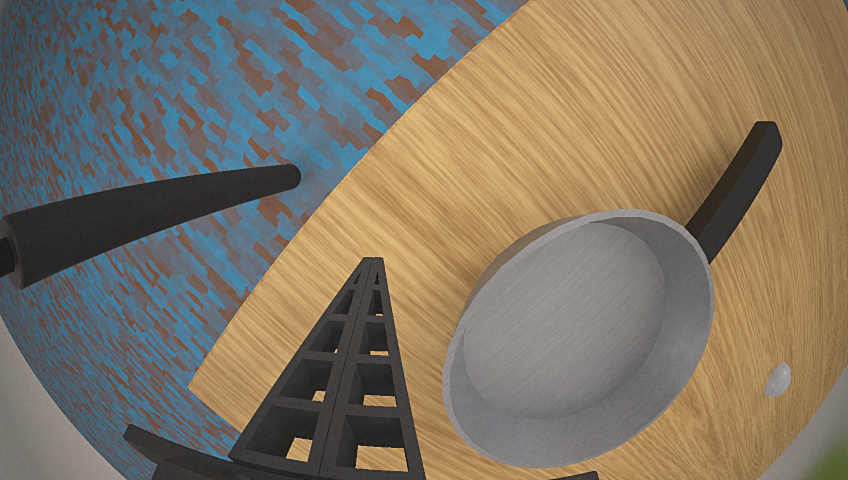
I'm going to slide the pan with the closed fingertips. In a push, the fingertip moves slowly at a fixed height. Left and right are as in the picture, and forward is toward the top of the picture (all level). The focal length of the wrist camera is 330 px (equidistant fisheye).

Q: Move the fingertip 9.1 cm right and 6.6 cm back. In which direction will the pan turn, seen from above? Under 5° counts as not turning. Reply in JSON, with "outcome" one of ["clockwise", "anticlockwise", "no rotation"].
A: {"outcome": "anticlockwise"}

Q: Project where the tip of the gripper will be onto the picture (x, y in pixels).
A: [548, 376]

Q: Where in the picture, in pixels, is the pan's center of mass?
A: [591, 334]

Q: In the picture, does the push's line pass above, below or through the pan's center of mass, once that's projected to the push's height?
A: Below it

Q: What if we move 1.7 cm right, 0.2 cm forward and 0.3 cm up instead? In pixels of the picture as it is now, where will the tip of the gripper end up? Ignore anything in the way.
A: [411, 264]
